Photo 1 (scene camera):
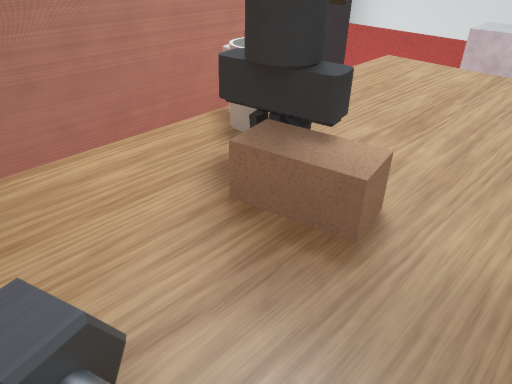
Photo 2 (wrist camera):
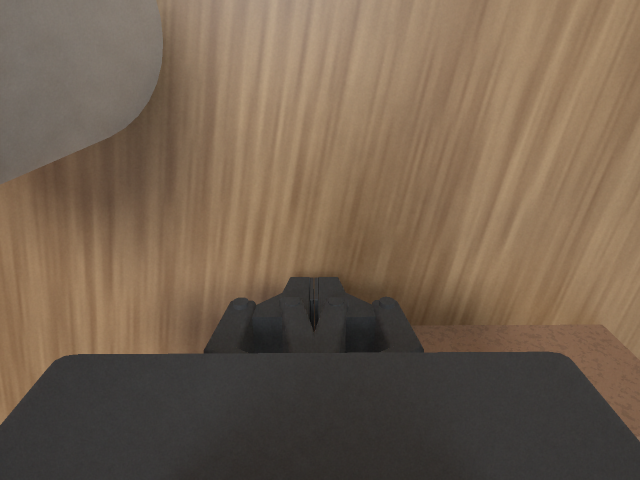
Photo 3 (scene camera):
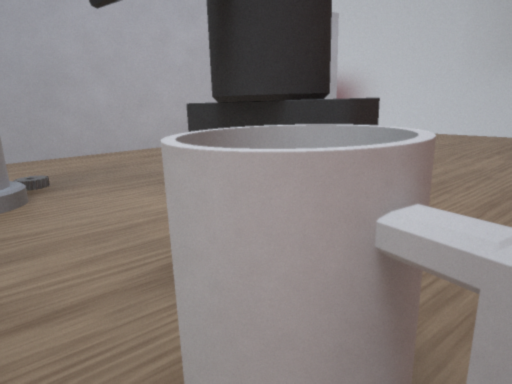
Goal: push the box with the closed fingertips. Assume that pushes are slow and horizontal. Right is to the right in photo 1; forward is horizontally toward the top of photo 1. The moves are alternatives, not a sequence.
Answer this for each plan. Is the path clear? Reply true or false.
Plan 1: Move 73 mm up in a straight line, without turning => true
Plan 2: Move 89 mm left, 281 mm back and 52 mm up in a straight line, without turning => false
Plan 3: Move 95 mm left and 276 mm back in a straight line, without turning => false
